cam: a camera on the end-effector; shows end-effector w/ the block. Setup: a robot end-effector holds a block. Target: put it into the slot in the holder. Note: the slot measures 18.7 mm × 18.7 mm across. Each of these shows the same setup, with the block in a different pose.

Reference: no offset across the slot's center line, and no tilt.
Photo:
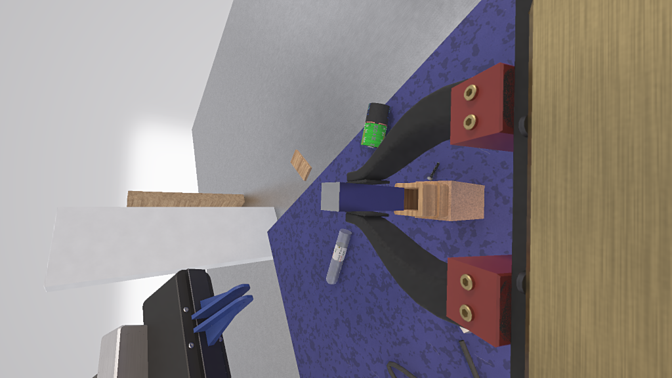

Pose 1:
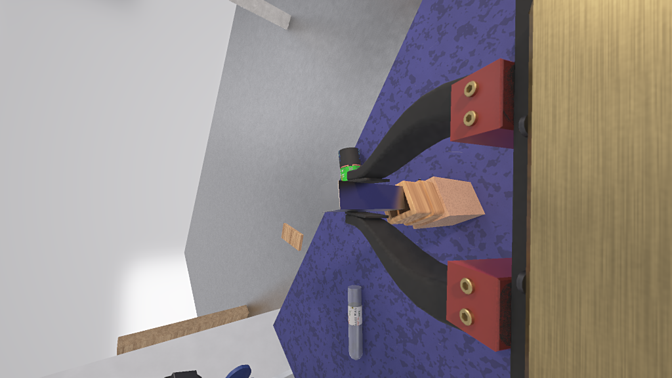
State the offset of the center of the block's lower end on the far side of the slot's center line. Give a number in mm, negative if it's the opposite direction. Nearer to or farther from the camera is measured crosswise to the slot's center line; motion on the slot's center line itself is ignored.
1
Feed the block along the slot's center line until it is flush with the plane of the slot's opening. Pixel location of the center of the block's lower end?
(394, 199)

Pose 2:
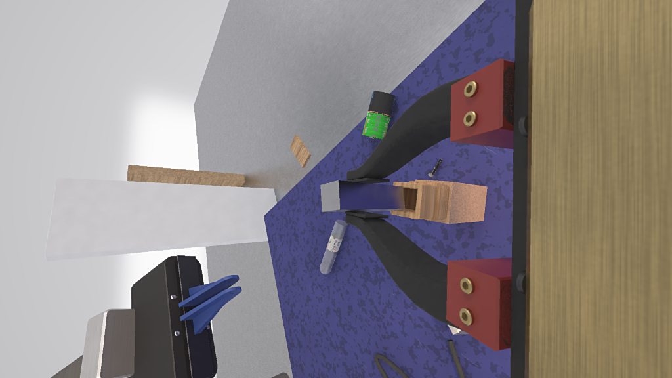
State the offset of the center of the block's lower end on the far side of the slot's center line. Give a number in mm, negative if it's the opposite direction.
5
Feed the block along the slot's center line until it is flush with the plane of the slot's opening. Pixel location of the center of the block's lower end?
(400, 199)

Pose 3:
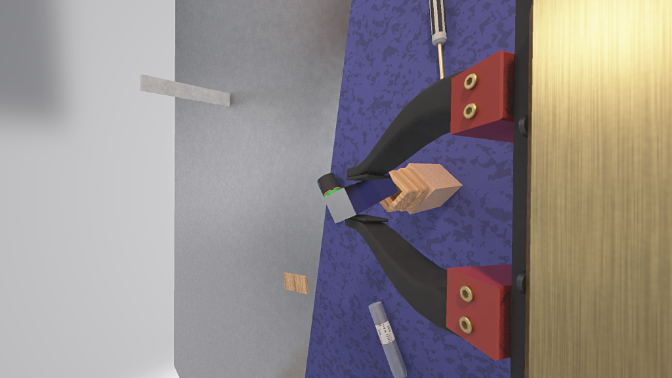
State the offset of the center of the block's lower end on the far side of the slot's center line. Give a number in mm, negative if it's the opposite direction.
-6
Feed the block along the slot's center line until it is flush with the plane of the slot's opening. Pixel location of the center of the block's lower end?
(393, 184)

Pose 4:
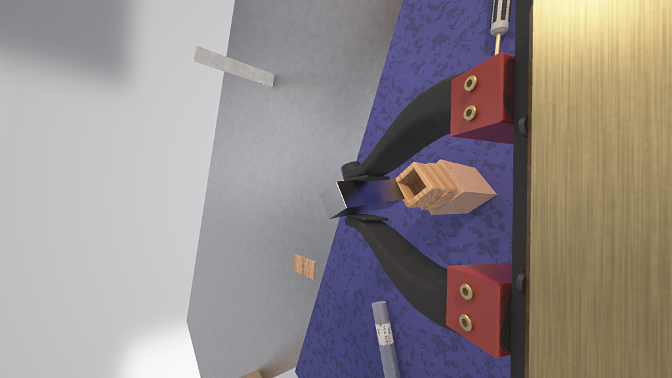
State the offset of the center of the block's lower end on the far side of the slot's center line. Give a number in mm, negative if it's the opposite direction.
9
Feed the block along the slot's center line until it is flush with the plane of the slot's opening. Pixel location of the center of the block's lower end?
(400, 193)

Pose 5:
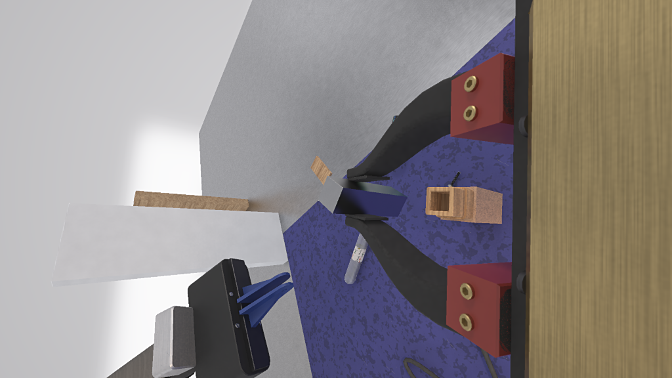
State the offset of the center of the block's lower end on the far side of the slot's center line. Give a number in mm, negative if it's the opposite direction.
2
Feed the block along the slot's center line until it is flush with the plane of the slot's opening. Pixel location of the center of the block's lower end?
(436, 206)

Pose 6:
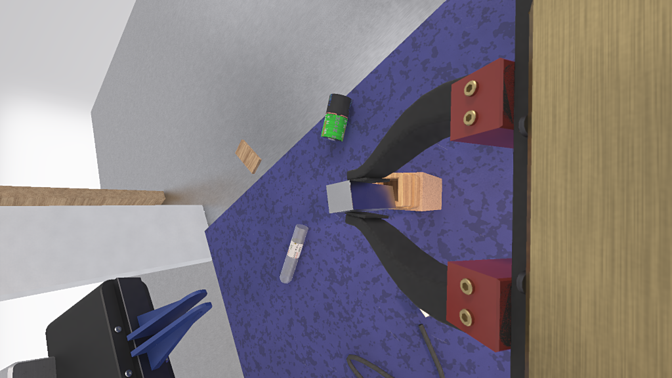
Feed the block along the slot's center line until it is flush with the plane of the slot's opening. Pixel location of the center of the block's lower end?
(386, 198)
